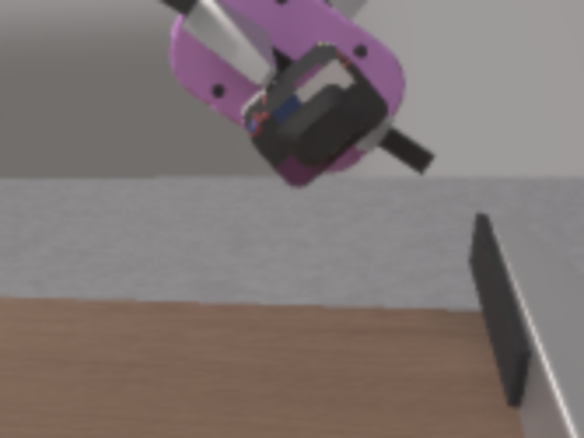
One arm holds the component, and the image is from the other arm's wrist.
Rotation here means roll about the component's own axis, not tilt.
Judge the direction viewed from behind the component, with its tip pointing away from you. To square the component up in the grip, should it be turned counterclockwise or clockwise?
Clockwise
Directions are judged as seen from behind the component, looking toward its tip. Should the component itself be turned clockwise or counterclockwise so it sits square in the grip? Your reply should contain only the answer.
Clockwise
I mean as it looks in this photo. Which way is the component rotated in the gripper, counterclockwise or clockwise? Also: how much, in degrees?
Clockwise, 15 degrees
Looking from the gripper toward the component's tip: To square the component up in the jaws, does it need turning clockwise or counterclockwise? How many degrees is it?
Clockwise, 15 degrees
